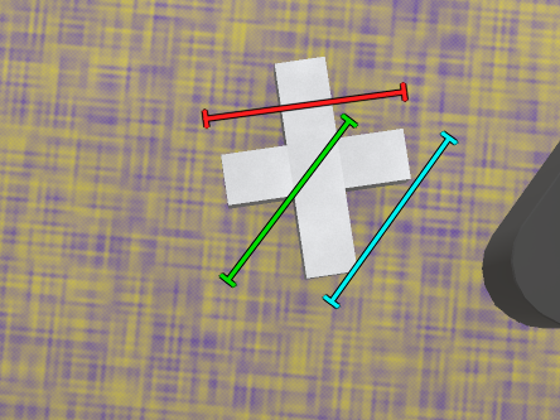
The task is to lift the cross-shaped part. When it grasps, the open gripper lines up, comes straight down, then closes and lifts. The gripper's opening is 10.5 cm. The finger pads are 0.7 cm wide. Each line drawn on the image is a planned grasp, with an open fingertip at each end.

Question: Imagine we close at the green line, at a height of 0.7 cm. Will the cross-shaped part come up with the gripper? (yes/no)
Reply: yes
